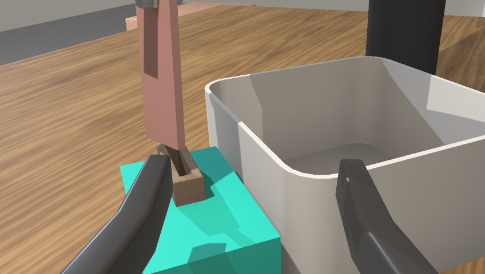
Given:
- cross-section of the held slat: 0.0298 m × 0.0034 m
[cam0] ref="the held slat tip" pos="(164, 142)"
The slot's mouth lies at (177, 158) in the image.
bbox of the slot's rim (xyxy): [164, 142, 192, 176]
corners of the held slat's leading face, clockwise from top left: (145, 136), (152, 135), (185, 149), (178, 150)
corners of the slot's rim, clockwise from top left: (164, 144), (176, 142), (192, 173), (179, 176)
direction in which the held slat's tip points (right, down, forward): [0.02, 0.97, 0.25]
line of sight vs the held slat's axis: 75°
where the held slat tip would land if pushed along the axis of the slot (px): (167, 160)
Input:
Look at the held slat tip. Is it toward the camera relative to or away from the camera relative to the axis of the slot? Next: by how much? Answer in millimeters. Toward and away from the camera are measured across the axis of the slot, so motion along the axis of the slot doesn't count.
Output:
0.7 mm toward
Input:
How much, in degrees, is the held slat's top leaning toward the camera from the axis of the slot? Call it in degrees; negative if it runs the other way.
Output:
-10
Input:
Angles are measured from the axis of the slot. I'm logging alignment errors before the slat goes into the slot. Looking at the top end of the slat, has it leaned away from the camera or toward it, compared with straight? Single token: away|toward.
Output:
away
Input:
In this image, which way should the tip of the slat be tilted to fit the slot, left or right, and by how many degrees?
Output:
Right, 4 degrees
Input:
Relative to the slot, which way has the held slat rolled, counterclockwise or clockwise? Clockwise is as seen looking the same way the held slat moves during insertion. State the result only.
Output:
counterclockwise
